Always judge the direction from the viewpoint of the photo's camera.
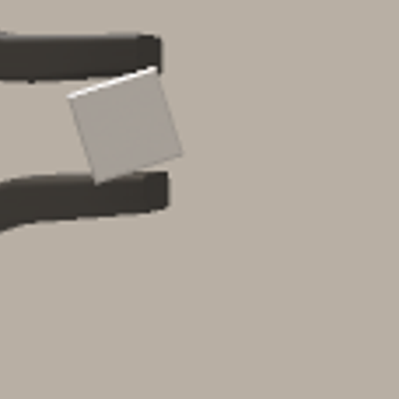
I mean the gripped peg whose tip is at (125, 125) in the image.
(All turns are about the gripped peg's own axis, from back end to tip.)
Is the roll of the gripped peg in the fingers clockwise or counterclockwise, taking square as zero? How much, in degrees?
counterclockwise, 15°
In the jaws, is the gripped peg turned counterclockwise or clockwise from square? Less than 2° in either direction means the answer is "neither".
counterclockwise
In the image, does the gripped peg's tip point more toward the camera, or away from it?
toward
